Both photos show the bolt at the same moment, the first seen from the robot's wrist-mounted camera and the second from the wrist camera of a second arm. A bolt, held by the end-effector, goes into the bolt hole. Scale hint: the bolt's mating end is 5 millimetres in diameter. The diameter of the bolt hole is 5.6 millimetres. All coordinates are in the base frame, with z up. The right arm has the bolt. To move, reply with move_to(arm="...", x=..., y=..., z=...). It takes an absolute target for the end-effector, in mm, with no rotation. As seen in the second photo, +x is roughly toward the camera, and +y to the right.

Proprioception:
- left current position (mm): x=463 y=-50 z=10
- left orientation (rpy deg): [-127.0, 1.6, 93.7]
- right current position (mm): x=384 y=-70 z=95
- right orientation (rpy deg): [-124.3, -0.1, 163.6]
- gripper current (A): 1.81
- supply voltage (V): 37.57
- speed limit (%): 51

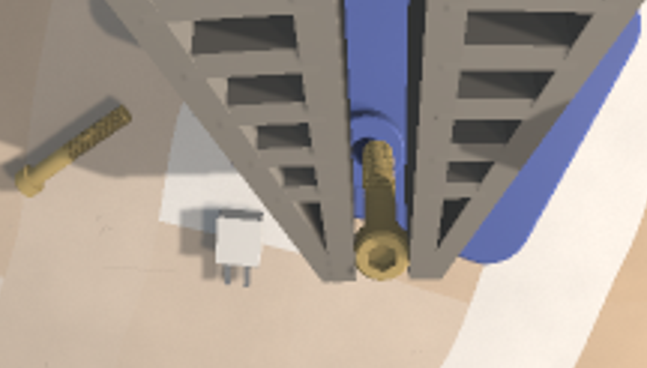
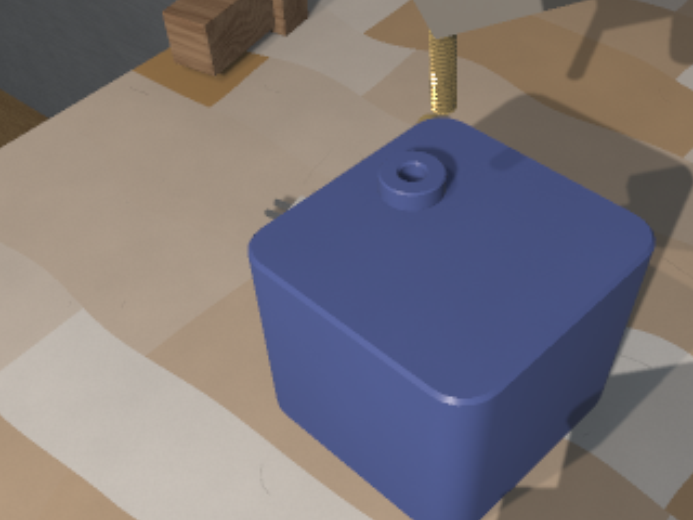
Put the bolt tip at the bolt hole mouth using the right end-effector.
move_to(arm="right", x=380, y=-76, z=78)
